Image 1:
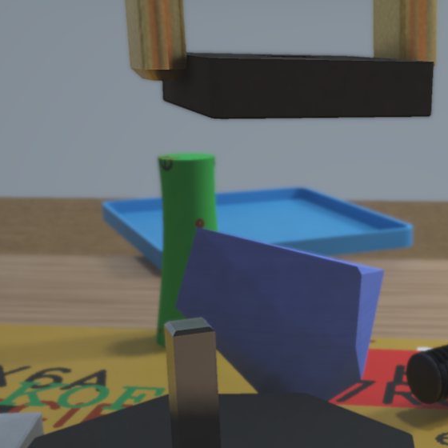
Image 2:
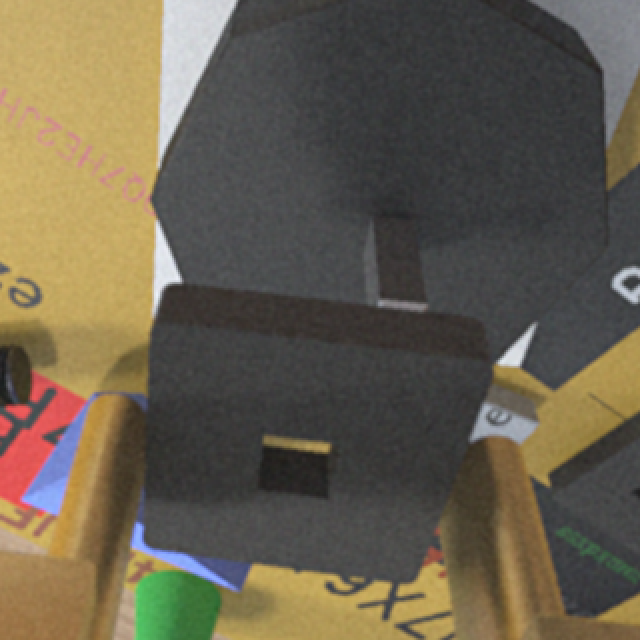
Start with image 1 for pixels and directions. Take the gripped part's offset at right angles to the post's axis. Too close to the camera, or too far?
Too close.
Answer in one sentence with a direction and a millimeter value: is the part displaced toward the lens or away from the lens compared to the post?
It is displaced 4.8 mm toward the lens.
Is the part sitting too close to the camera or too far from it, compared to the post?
Too close
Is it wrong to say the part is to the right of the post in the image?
No
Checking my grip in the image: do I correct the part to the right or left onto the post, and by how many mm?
Left, 19.3 mm
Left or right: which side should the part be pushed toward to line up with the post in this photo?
left
